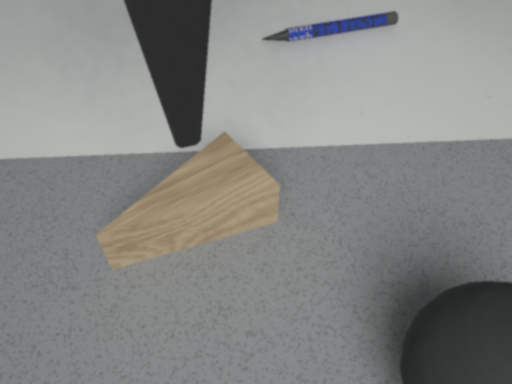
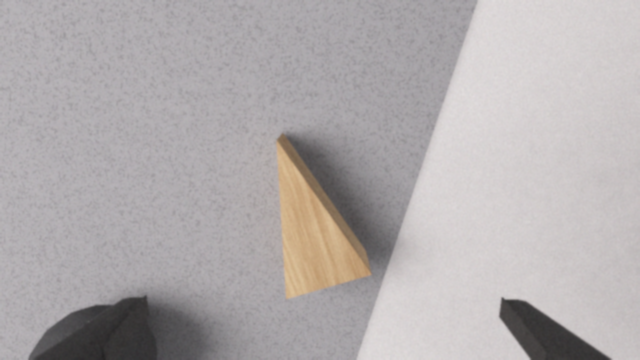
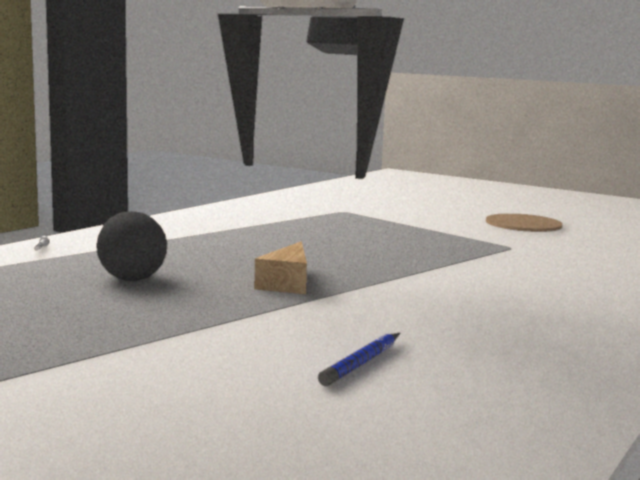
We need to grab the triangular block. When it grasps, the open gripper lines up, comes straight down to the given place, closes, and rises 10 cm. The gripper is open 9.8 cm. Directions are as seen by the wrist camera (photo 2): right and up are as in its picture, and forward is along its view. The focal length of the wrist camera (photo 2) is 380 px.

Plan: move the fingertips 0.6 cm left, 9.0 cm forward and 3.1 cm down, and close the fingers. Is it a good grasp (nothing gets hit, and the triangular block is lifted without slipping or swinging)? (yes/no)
no
